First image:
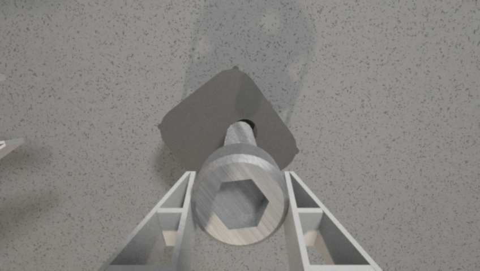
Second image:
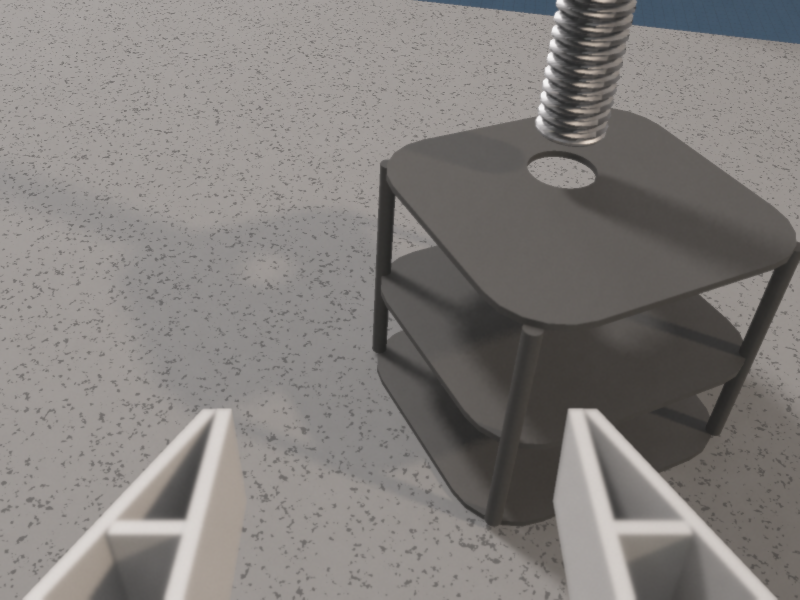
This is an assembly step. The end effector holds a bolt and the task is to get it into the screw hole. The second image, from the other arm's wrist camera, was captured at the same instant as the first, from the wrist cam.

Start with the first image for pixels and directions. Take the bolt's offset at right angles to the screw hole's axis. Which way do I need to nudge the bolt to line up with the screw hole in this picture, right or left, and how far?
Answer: Right, 4 mm

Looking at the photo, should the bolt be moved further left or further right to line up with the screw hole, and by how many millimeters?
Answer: Further right, 4 mm
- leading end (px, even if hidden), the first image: [239, 134]
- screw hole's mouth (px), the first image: [244, 131]
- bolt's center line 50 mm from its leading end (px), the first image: [239, 148]
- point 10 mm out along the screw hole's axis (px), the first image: [245, 133]
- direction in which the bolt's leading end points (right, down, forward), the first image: [0.00, -0.17, 0.98]
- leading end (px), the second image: [569, 130]
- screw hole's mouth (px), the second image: [562, 168]
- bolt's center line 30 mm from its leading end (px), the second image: [591, 24]
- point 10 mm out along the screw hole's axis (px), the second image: [568, 138]
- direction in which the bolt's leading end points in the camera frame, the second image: [-0.05, 0.76, 0.65]
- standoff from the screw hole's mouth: 1.5 cm
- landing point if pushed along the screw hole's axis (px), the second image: [560, 175]
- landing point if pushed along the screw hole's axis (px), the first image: [239, 131]

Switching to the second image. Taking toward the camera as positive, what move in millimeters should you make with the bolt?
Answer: -4 mm

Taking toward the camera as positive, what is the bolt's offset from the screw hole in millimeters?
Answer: 4 mm

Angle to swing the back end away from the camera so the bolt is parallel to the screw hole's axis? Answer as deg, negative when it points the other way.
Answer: 0
